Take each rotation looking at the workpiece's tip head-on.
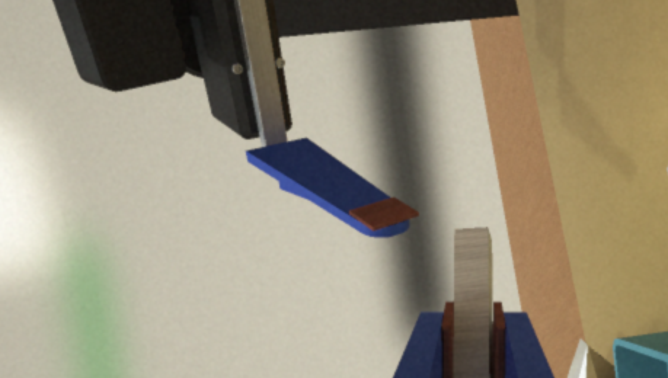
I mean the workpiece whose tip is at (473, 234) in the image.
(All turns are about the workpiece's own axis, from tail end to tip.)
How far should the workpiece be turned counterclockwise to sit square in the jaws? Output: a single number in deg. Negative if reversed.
8
